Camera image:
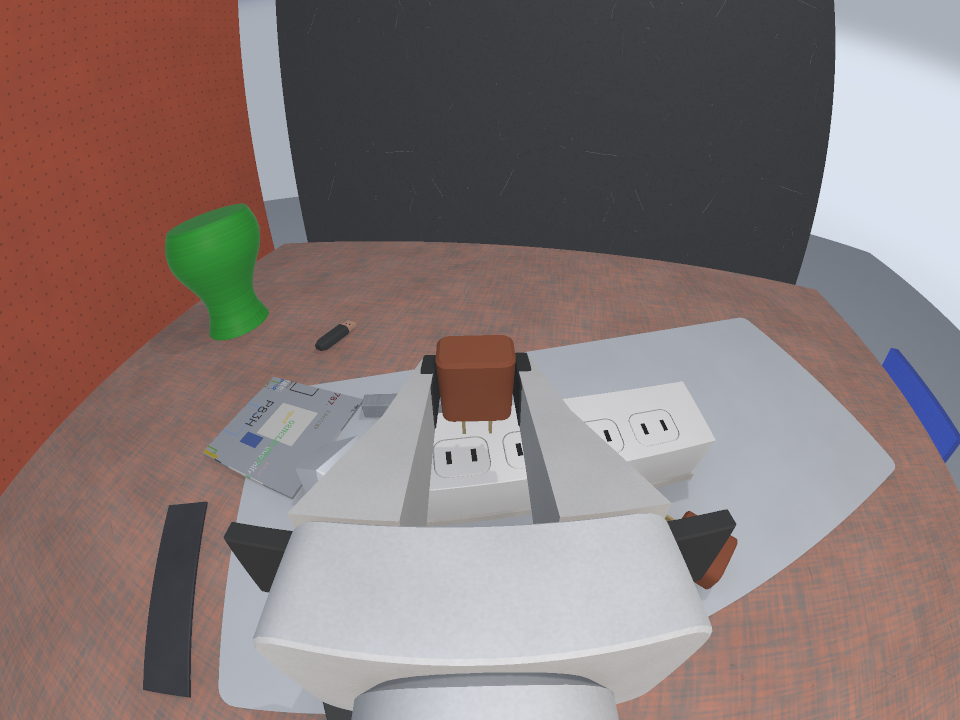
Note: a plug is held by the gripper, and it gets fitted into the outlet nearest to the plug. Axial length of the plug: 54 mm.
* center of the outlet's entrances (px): (461, 456)
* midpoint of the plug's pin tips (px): (477, 428)
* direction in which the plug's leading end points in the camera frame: [0.02, 0.72, 0.70]
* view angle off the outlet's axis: 31°
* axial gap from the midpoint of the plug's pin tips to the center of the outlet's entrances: 11.4 mm
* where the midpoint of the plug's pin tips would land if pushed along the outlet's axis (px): (477, 441)

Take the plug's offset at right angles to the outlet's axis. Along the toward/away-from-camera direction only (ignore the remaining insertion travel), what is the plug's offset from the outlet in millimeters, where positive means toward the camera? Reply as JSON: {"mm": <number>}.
{"mm": -8.5}

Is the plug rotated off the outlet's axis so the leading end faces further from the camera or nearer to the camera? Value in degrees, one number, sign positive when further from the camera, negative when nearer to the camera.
0
